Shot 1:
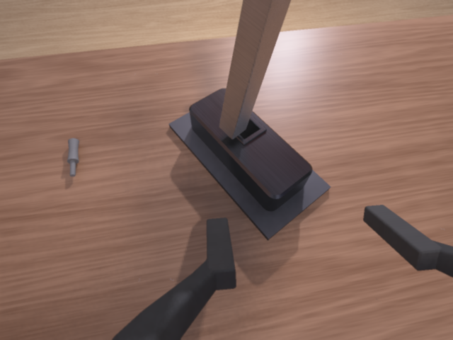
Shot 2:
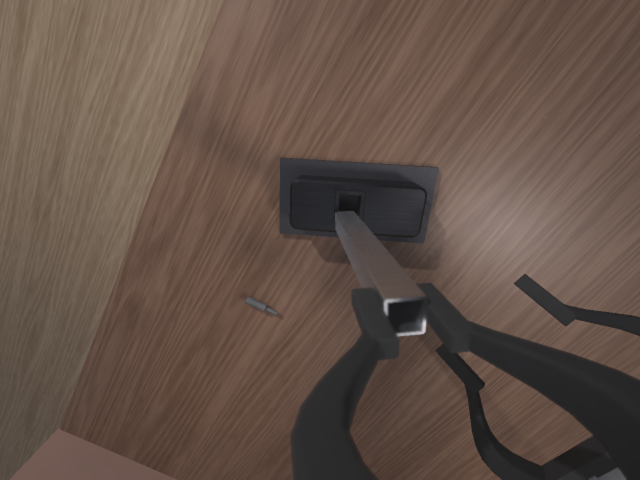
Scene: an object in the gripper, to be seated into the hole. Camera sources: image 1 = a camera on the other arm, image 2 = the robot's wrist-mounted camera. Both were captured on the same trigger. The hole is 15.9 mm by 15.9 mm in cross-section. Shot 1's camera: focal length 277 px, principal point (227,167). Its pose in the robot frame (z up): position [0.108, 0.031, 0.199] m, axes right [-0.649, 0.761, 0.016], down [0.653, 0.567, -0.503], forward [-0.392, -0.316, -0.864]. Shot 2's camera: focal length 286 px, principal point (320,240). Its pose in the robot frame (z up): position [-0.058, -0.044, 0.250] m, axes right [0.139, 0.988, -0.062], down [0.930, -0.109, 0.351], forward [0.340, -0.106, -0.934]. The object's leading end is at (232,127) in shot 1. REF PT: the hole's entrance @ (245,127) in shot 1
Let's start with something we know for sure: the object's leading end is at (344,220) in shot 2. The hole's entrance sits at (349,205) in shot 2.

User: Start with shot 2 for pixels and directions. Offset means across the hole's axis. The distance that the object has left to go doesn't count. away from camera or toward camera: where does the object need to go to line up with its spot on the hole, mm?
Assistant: toward camera, 10 mm

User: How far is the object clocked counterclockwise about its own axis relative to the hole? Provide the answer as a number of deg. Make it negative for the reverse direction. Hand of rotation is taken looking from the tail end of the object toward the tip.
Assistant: 6

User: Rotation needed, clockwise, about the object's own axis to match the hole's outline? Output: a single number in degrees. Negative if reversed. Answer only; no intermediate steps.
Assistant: 6

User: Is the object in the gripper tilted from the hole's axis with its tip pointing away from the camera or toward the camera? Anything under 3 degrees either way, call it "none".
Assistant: none

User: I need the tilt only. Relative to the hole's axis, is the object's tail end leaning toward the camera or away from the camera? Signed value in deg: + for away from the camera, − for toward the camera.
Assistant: -1

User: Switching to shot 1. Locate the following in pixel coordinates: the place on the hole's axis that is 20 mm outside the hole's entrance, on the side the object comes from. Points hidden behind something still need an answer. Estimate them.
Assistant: (247,109)

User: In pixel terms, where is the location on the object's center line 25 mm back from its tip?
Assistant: (238,106)

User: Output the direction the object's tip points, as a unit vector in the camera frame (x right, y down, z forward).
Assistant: [-0.13, 0.43, 0.89]

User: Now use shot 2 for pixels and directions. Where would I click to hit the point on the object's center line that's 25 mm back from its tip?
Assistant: (350,229)

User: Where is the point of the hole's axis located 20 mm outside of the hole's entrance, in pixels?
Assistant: (350,212)

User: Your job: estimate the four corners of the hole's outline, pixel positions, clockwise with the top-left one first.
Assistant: (340,194), (360,196), (358,216), (338,214)

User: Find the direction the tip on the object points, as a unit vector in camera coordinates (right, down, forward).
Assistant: [-0.08, -0.32, 0.95]

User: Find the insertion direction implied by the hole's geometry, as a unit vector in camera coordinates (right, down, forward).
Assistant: [0.06, -0.35, 0.93]

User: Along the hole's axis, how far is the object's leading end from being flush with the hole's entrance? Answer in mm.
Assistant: 5 mm

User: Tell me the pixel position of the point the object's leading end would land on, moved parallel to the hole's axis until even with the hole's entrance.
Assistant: (344,218)

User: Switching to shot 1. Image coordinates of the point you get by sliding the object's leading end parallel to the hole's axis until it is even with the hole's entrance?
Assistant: (232,131)
